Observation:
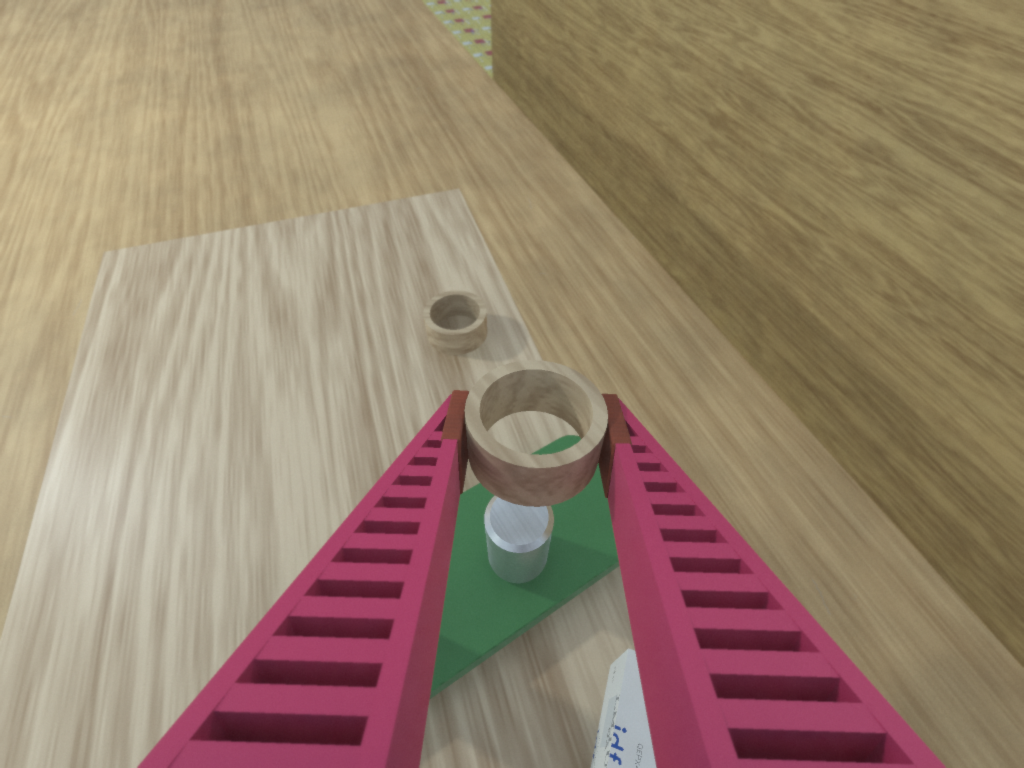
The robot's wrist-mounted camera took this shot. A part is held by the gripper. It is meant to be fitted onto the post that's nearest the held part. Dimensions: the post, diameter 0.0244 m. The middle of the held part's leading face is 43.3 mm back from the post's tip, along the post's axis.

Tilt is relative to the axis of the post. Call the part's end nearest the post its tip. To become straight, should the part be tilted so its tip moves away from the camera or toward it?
It should be tilted so its tip moves away from the camera.
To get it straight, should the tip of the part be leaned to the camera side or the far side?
Lean it 7° to the far side.
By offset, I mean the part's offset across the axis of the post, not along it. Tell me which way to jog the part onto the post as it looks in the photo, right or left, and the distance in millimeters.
Left, 3.1 millimeters
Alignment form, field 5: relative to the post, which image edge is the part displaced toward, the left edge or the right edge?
Right edge
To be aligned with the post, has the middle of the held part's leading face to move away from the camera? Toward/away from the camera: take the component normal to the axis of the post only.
no
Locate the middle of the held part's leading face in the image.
(532, 449)
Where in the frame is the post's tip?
(519, 515)
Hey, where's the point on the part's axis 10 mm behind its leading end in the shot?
(534, 427)
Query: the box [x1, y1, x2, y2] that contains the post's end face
[490, 488, 548, 544]
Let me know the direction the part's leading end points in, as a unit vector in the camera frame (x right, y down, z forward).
[-0.02, 0.70, 0.71]
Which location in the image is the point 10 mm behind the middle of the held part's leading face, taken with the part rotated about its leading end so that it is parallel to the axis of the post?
(534, 430)
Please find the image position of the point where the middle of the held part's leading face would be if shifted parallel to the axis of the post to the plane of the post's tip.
(528, 511)
